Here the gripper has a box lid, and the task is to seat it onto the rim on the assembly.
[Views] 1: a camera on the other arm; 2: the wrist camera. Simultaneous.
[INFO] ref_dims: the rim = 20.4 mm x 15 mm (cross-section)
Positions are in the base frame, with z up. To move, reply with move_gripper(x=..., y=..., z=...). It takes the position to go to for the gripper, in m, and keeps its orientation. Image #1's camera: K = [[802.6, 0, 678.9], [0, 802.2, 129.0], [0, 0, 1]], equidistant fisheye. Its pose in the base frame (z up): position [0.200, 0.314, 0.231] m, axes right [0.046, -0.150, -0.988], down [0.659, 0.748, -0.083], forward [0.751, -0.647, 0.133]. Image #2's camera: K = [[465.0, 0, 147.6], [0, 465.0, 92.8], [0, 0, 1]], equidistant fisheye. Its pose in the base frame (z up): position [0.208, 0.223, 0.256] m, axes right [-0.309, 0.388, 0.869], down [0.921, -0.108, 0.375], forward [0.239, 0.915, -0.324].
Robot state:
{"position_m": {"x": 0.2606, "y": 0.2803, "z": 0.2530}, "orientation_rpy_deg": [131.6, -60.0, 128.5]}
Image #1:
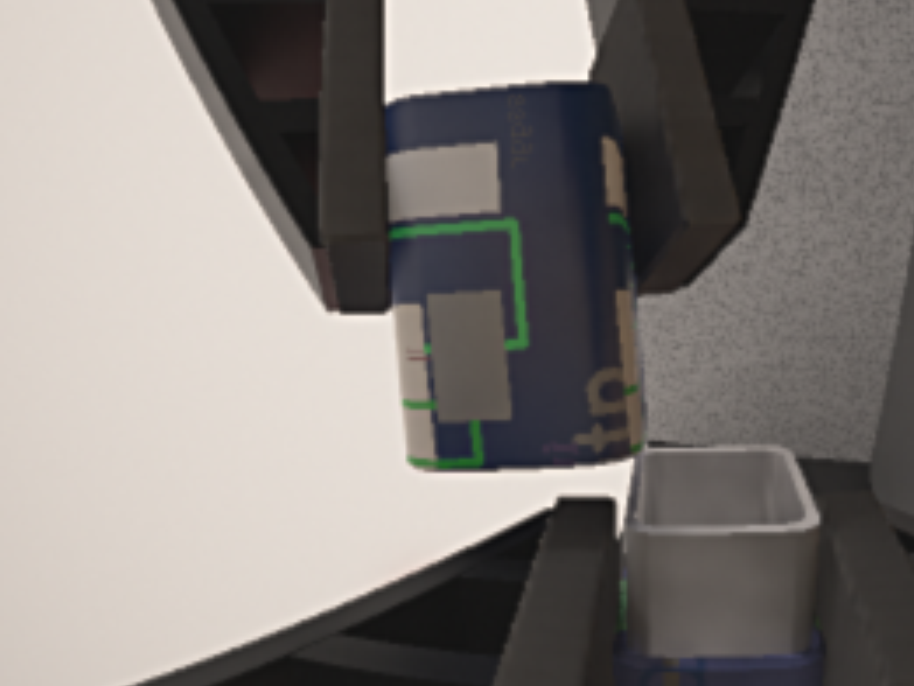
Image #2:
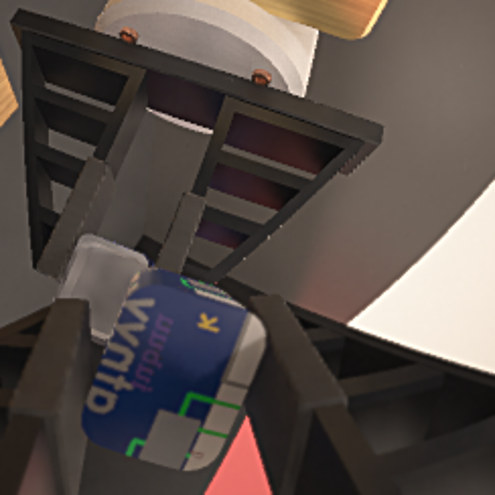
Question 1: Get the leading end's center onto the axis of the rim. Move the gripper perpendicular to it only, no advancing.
move_gripper(x=0.2585, y=0.2800, z=0.2369)
